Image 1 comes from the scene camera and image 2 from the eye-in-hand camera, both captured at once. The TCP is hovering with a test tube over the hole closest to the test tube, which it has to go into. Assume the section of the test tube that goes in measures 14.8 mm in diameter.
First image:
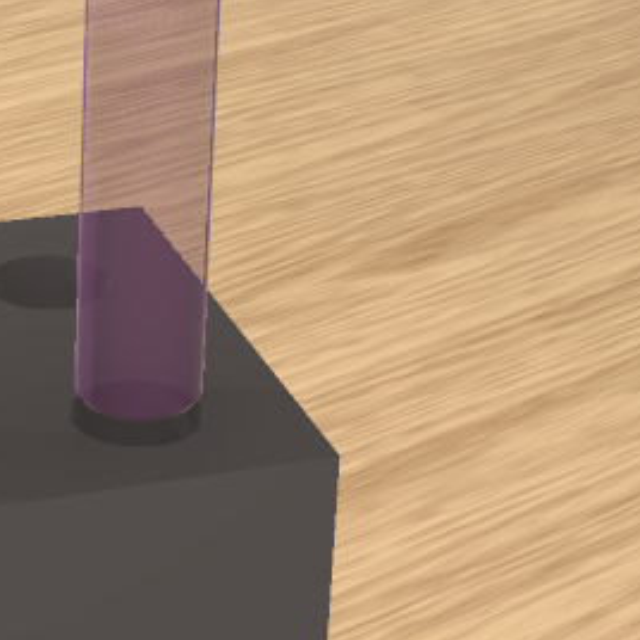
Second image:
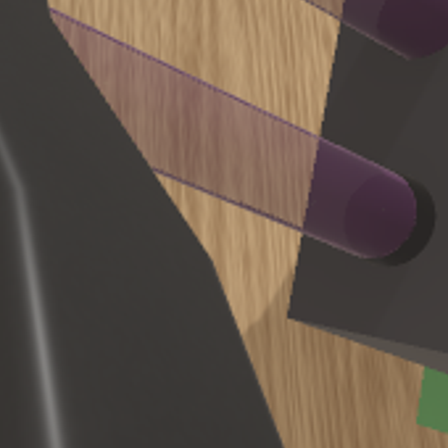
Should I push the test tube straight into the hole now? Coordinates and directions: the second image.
Yes. It's lined up and straight, so slide it straight in.
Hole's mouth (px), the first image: (136, 413)
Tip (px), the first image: (138, 393)
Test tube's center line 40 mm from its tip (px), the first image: (150, 70)
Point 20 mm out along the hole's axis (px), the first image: (142, 256)
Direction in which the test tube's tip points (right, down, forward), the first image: [-0.04, 0.94, 0.34]
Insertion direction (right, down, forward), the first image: [-0.04, 0.94, 0.34]
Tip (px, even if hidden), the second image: (376, 214)
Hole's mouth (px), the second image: (387, 218)
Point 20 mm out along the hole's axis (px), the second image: (308, 183)
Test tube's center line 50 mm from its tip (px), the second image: (156, 116)
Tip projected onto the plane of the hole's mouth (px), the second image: (386, 219)
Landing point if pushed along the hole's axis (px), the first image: (137, 413)
